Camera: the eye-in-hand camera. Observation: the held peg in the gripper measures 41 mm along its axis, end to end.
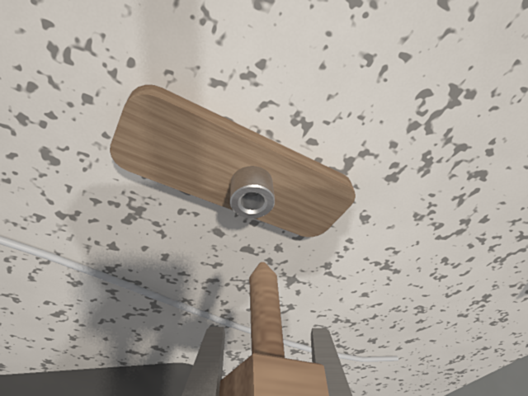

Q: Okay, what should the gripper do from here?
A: Swing the held peg's back end 3 deg towards the camera, pivoting on its tip. Shift the held peg 1.9 mm left. Then slide it straight in.
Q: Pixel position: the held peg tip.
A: [262, 263]
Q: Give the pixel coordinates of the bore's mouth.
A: [252, 203]
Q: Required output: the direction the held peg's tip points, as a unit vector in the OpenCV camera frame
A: [-0.06, -0.70, 0.71]
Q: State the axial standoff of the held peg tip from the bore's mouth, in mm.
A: 26.0 mm
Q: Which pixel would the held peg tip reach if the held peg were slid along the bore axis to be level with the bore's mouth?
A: [258, 203]
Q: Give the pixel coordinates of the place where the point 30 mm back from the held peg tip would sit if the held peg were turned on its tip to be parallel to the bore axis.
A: [269, 370]
